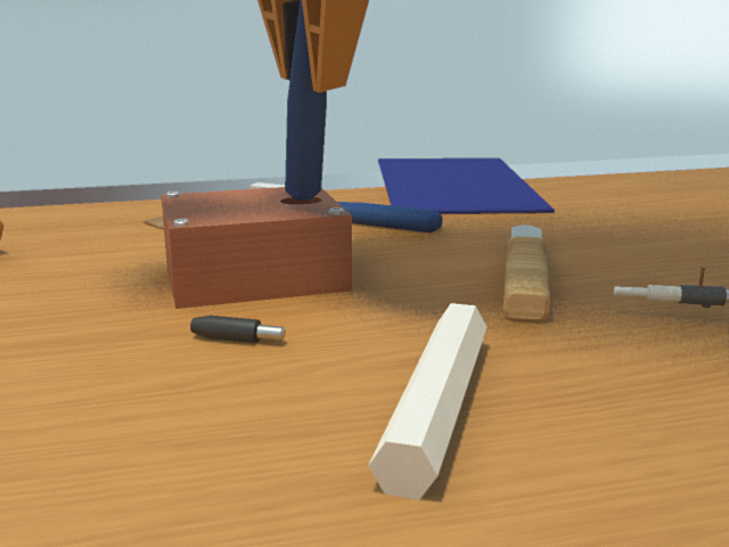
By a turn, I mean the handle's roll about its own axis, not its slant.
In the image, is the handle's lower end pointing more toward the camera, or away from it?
Away
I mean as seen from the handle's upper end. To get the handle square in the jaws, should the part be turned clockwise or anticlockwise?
Anticlockwise
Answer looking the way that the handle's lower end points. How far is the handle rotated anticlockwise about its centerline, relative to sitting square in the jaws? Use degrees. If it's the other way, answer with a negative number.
-23.5
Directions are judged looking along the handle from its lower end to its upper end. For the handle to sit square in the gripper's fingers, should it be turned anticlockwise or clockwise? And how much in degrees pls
Clockwise, 23.5°
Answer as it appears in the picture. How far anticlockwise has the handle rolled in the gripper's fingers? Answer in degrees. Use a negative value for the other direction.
-23.5
